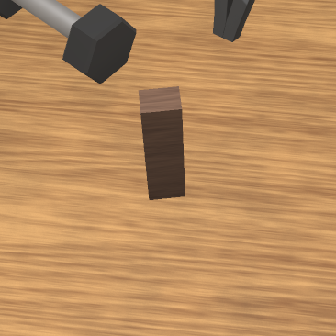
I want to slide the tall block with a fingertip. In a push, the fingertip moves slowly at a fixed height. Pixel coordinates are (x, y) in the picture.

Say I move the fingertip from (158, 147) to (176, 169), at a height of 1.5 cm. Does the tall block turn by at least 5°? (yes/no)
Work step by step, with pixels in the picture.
In the picture, it goes mostly down.
The center of mass is at (163, 146). Projected to the push's height, it's at (165, 177).
The push's line passes right of the center of mass.
Pushing down, right of the center of mass, turns it clockwise.
Answer: yes
